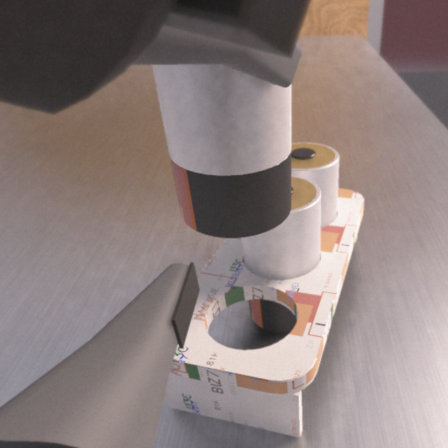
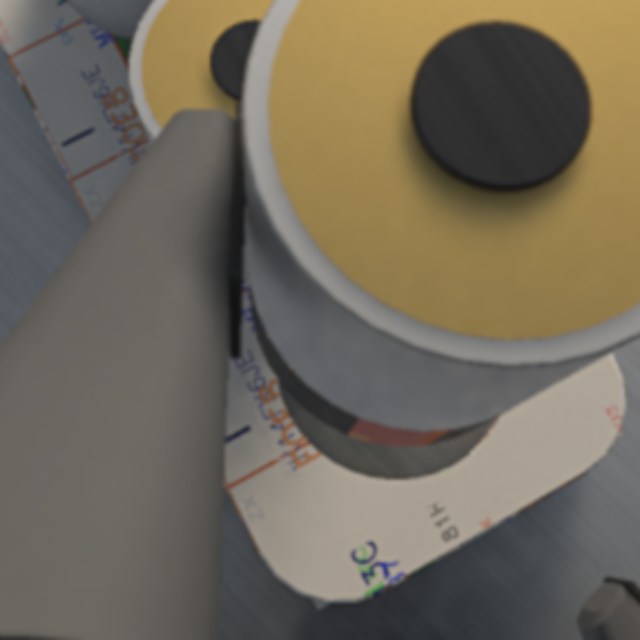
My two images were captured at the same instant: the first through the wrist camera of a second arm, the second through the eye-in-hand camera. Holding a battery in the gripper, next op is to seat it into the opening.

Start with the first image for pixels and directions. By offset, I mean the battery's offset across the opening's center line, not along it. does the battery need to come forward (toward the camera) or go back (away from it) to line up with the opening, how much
forward, 1.1 mm
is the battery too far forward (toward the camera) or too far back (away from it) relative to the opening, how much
too far back, 1.1 mm
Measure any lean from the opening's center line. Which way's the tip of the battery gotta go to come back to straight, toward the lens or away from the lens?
Toward
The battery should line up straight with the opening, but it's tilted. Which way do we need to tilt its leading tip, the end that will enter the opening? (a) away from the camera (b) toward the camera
b
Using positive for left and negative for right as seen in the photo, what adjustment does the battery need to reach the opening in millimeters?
-0.6 mm
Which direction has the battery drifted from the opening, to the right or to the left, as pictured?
It has drifted to the left.
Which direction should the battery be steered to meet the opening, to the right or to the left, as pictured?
It should be steered to the right.
